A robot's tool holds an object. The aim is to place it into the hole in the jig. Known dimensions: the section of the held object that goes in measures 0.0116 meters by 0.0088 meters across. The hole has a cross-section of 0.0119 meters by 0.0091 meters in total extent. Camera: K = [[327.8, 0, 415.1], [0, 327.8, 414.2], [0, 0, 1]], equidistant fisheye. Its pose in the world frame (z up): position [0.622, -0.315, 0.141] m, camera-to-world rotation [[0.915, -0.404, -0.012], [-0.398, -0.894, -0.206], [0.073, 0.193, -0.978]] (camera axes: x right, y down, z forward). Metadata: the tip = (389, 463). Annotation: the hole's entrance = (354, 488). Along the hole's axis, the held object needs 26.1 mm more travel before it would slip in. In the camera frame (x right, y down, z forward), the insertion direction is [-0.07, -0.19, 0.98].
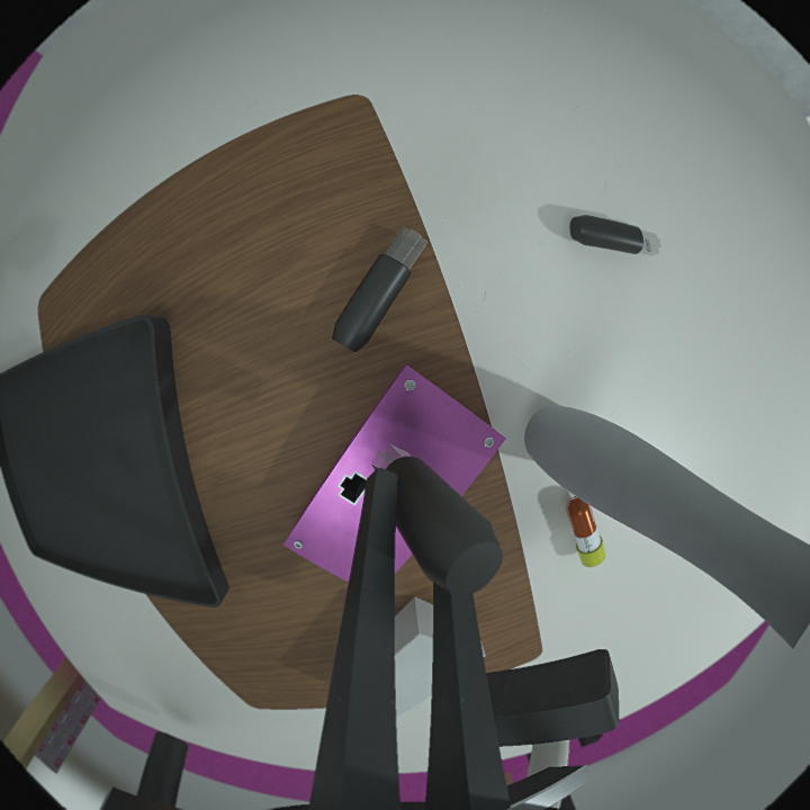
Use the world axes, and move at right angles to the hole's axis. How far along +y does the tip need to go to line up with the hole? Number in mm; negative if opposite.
-12
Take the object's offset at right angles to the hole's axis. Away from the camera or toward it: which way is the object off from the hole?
toward
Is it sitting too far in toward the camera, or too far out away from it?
Too far in toward the camera
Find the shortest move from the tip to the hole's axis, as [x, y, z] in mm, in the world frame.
[-21.6, -12.4, 0.0]
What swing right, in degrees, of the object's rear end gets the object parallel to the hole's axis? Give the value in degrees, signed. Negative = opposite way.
-15.4
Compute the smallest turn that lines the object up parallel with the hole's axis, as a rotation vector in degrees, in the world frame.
[-7, -14, 0]
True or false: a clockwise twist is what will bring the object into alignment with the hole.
True
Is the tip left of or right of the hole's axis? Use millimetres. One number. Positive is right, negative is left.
11
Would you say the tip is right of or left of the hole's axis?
Right
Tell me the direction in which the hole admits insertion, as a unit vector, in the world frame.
[0.00, 0.00, -1.00]
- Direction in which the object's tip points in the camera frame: [-0.34, -0.21, 0.92]
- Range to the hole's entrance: 13.6 cm
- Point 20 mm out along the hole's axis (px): (349, 511)
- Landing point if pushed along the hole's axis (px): (389, 441)
